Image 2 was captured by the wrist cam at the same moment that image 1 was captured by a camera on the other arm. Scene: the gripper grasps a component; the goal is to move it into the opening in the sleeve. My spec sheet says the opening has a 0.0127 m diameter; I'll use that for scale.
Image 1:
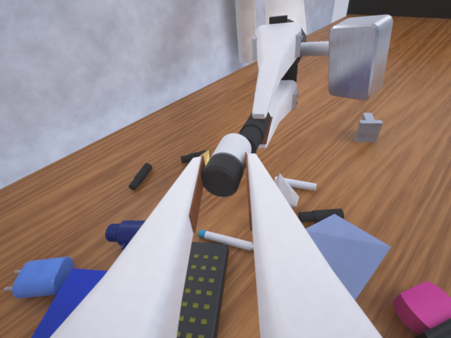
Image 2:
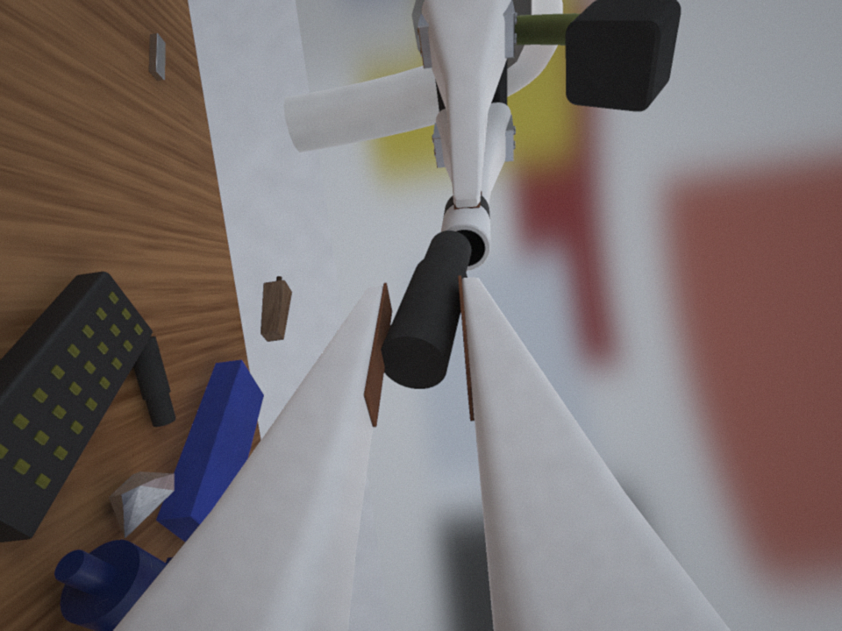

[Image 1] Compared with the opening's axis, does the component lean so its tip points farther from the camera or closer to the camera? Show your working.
Tip at (244, 148)
30 mm back along its center line: (255, 128)
If it were straight, that would be at (254, 124)
The difference has a component of 3.9 px farther from the camera
At about 1.47 px/mm, that's 3.9 / 1.47 = 2.7 mm
Its tail end leans asin(2.7 / 30) = 5° that way, so its tip points closer to the camera
Answer: Closer

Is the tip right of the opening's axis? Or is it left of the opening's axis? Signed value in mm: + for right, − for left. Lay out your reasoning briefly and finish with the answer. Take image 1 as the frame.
Tip at (244, 148), opening at (235, 147)
Gap along the axis ≈ 5.9 mm
Pushed straight in, it lands at (242, 154)
Its miss has a component of 9.0 px right
Scale that way ≈ 2.01 px/mm
Offset = 9.0 / 2.01 = 4.5 mm
Answer: +4.5

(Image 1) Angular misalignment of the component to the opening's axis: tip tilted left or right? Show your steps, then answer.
Tip at (244, 148)
30 mm back along its center line: (255, 128)
If it were straight, that would be at (254, 124)
The difference has a component of 2.1 px right
At about 1.61 px/mm, that's 2.1 / 1.61 = 1.3 mm
Its tail end leans asin(1.3 / 30) = 2° that way, so its tip points left
Answer: Left

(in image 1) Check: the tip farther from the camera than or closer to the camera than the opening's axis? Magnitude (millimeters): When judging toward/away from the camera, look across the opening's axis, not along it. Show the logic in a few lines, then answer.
Image 1: tip at (244, 148), opening at (235, 147)
Image 2: tip at (450, 248), opening at (464, 248)
Let g be the gap along the axis, d the offset away from image 1's camera, and s the offset to the right in image 1
s ≈ 4.5 mm
In image 1 it looks 1.7 mm out along the axis: 0.55 g - 0.84 d + 0.03 s = 1.7
In image 2 it looks 0.2 mm out along the axis: 0.46 g + 0.46 d - 0.76 s = 0.2
Solving: g = 5.9 mm, d = 2.0 mm
Answer: Farther, 2.0 mm

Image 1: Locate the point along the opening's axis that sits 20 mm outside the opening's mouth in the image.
(243, 129)

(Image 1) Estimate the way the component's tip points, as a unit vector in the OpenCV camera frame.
[-0.28, 0.48, -0.83]

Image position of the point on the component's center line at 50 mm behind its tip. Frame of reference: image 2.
(412, 363)

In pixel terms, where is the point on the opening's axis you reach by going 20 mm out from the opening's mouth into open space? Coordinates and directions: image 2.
(462, 283)

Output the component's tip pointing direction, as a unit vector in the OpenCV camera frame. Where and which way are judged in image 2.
[0.21, -0.59, 0.78]

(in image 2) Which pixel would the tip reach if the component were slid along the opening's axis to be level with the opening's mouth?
(451, 239)

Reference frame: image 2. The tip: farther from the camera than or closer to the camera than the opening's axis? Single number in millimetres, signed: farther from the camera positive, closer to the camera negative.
-2.7

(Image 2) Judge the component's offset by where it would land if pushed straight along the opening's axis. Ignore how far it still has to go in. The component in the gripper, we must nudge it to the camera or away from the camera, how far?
Away from the camera, 2.7 mm.

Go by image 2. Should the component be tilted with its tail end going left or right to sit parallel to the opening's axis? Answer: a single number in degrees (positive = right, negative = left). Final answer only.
+6
